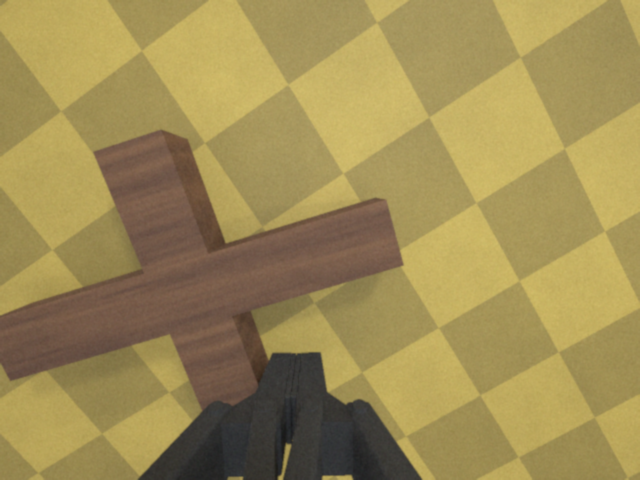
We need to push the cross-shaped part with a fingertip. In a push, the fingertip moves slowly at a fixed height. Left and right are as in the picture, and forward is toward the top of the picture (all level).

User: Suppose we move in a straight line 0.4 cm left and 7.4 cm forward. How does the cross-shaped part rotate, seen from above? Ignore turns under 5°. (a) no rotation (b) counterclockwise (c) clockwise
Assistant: b
